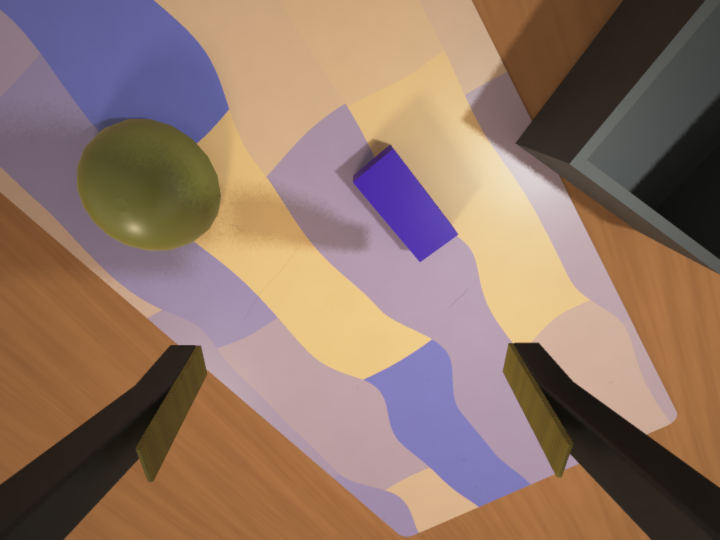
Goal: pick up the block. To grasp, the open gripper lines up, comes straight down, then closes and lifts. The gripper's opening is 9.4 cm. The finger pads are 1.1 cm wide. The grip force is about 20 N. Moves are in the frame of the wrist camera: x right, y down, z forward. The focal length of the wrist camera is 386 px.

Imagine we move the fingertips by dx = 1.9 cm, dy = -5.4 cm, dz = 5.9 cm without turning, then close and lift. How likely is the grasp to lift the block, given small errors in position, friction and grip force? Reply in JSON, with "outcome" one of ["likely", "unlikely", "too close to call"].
{"outcome": "likely"}

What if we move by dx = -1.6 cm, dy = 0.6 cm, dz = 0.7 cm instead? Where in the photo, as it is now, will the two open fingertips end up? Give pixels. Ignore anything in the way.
(165, 371) and (449, 369)

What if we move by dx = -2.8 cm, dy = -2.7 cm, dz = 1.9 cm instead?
(149, 272) and (409, 271)
